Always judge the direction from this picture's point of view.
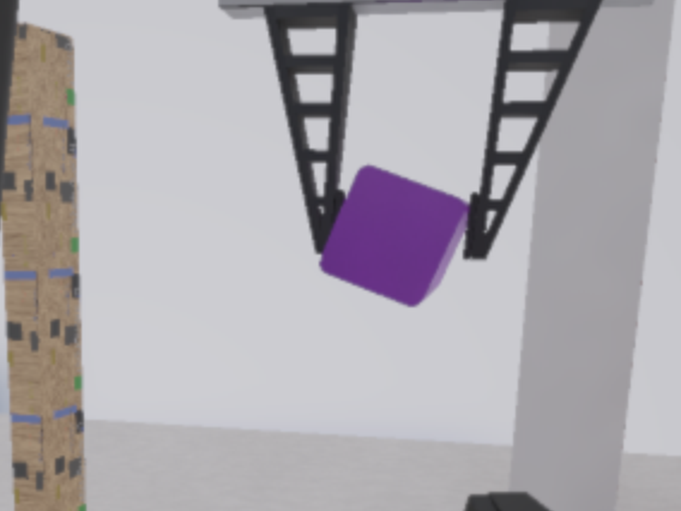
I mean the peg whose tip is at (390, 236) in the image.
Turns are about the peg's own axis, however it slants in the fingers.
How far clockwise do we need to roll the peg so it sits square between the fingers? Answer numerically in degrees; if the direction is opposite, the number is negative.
-18.4

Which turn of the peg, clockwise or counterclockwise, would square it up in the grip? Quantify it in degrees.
Counterclockwise, 18.4 deg
